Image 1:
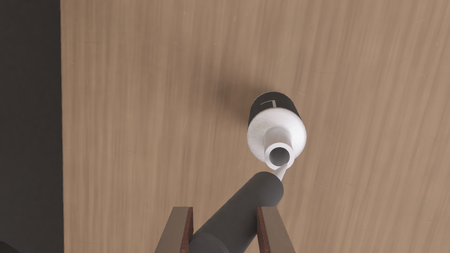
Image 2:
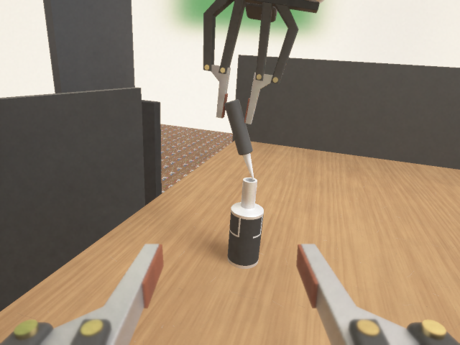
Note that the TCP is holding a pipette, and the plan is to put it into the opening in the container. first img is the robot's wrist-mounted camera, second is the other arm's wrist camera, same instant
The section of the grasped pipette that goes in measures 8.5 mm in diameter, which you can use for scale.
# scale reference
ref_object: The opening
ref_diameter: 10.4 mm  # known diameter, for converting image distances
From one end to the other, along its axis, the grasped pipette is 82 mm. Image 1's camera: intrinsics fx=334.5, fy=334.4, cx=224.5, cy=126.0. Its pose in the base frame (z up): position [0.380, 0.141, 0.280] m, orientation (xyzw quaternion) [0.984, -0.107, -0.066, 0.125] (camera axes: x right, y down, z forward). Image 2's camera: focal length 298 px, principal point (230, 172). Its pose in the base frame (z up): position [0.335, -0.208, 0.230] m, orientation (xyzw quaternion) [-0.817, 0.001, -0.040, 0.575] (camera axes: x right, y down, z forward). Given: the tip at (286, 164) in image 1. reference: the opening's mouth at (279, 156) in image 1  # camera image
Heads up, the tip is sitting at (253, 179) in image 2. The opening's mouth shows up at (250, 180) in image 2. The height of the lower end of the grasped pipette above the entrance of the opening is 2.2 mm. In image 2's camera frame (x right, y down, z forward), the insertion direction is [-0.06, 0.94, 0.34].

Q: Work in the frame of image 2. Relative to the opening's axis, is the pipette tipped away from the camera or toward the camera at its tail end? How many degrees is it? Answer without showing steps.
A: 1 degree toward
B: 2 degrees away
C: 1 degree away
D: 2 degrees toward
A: B
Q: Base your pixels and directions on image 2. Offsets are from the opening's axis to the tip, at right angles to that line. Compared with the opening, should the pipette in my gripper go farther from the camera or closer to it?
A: It should go farther from the camera.
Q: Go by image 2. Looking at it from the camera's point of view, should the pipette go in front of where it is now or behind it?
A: behind
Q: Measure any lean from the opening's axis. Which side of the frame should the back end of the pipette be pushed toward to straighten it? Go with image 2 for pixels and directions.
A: Right
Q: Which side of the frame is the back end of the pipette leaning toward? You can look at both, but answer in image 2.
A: Left
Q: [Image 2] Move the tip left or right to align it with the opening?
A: Left
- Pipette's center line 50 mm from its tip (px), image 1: (248, 209)
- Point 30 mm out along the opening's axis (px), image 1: (283, 181)
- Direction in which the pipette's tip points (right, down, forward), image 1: [0.44, -0.23, 0.87]
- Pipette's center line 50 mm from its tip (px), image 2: (240, 132)
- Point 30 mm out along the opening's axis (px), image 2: (252, 152)
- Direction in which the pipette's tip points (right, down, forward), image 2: [0.28, 0.93, 0.26]
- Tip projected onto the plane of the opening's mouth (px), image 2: (253, 181)
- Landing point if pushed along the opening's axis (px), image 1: (286, 163)
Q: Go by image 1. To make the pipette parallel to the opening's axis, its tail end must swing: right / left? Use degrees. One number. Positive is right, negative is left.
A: +20
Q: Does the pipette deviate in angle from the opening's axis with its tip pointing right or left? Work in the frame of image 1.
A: Right
